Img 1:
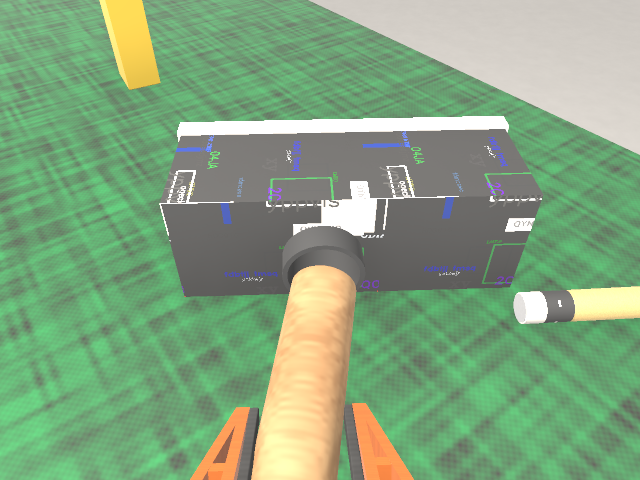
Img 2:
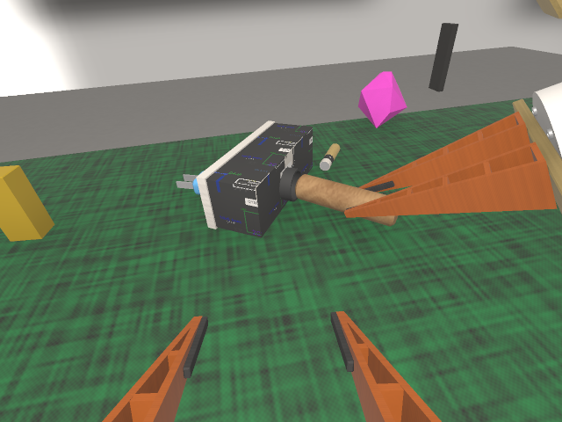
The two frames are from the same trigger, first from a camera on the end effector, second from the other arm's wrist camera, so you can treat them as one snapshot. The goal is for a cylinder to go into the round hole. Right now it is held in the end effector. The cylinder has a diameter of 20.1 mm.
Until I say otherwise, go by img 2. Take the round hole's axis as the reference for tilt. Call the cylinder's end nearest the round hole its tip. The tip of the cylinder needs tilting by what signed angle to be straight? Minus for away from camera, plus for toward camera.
+8°
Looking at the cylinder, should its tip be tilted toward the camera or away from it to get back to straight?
toward
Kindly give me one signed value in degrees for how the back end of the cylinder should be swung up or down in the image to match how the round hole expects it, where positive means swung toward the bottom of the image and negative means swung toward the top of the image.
-6°
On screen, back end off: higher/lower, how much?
Lower, 6°
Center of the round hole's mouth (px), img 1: (323, 275)
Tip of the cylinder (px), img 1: (324, 283)
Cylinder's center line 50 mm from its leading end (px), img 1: (299, 436)
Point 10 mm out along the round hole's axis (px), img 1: (325, 300)
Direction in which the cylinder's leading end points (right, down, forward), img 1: [0.13, -0.67, 0.73]
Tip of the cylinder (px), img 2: (300, 186)
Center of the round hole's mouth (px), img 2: (296, 185)
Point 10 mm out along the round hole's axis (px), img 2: (308, 187)
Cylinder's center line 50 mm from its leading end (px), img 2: (360, 203)
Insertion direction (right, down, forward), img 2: [-0.92, -0.19, 0.35]
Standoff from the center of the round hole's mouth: 3 mm
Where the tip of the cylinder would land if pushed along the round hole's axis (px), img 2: (296, 185)
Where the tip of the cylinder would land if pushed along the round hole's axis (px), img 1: (324, 275)
